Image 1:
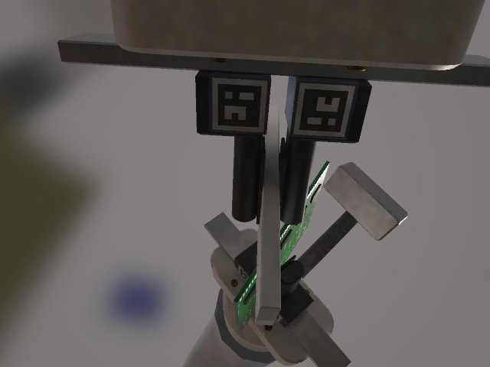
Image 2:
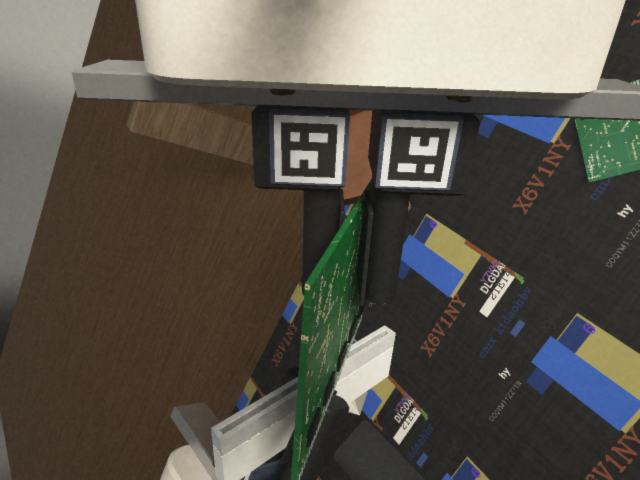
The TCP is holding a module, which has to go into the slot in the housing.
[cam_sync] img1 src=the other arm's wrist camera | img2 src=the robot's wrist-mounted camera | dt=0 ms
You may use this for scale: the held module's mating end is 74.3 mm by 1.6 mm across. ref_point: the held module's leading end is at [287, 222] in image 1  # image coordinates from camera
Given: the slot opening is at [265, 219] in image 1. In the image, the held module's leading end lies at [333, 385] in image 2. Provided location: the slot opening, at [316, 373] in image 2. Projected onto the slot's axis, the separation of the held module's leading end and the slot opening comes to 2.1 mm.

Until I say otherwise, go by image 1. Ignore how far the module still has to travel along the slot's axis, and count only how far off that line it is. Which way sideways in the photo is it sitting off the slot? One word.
right
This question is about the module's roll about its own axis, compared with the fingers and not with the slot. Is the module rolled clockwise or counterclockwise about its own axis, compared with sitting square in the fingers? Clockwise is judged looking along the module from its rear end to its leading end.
Clockwise
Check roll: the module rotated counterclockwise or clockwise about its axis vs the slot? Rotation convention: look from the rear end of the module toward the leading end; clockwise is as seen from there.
Counterclockwise
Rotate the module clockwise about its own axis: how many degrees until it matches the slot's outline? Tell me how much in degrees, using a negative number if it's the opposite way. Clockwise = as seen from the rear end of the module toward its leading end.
+31
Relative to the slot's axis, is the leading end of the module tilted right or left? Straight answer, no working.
Left
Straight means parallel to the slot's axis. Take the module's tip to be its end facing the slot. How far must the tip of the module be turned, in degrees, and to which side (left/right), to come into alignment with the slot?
2 degrees, right
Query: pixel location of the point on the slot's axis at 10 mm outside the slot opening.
[263, 230]
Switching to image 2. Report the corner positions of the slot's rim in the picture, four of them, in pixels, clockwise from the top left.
[223, 426], [383, 330], [387, 333], [226, 431]
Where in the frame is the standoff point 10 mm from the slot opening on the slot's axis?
[317, 352]
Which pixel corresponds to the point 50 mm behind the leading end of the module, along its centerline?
[350, 260]
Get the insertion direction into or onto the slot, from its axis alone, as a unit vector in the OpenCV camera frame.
[-0.05, 0.88, 0.48]
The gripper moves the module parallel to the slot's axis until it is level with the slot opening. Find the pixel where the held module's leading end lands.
[333, 390]
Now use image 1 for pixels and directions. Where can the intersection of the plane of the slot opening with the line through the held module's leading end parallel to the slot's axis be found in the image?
[288, 220]
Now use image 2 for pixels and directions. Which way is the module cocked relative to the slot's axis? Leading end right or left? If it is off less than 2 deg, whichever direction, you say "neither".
neither
